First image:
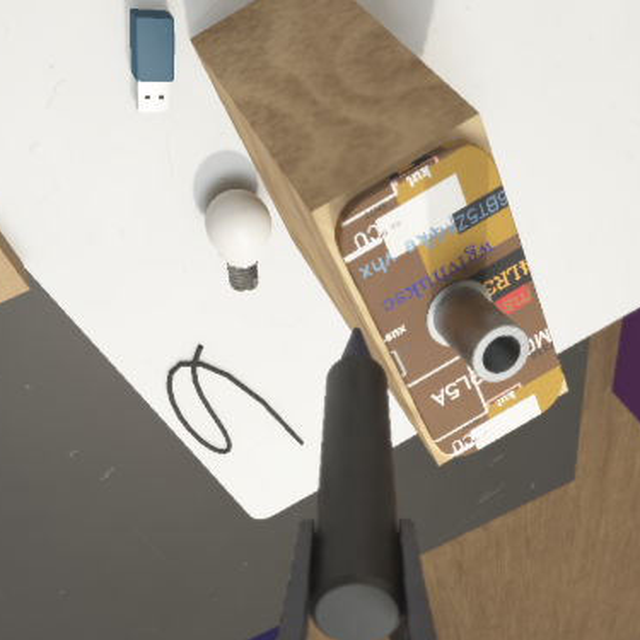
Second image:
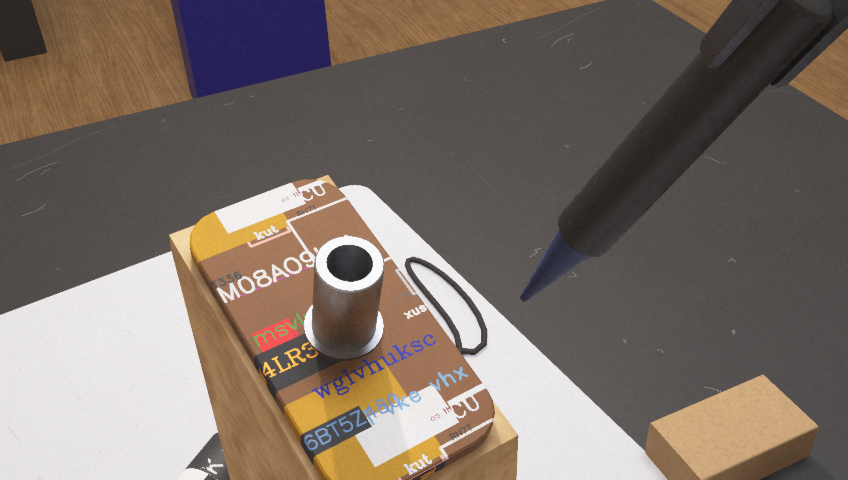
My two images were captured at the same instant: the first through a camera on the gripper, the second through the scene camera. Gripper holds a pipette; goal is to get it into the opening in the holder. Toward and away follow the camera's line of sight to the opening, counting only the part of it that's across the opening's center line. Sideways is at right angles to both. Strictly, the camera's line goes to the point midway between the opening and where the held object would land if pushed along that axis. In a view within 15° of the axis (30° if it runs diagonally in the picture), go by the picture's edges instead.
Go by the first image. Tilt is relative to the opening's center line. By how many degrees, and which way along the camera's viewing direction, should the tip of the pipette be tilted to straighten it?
13° toward the camera

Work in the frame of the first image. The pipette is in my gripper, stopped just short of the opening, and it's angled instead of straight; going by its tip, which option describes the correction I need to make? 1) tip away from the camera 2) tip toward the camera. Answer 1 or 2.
2

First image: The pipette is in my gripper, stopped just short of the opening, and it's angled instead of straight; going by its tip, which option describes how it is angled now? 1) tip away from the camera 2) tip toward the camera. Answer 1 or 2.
1

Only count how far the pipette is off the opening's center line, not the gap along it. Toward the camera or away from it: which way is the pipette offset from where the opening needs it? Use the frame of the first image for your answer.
Toward

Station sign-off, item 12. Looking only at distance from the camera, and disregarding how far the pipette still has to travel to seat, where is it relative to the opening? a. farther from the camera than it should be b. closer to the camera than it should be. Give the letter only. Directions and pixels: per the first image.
b

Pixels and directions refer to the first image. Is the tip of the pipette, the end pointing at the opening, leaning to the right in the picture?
Yes

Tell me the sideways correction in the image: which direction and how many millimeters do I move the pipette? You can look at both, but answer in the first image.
Right, 24.4 mm

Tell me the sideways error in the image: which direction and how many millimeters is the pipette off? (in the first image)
Left, 24.4 mm

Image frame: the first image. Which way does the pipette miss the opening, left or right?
left
